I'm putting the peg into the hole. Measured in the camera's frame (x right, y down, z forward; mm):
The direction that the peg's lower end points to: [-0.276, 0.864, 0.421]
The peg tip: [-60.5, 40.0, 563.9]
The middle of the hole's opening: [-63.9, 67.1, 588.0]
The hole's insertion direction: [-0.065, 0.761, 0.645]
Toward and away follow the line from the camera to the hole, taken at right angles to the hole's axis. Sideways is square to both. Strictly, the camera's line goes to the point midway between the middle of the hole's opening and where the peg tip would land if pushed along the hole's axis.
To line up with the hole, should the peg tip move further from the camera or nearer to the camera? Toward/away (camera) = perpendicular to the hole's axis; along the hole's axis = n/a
Further
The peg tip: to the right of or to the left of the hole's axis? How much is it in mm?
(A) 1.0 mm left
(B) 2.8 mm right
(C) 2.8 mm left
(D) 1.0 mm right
D
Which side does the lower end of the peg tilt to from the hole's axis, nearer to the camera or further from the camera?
Nearer
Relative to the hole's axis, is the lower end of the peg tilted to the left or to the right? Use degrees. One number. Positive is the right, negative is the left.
-14
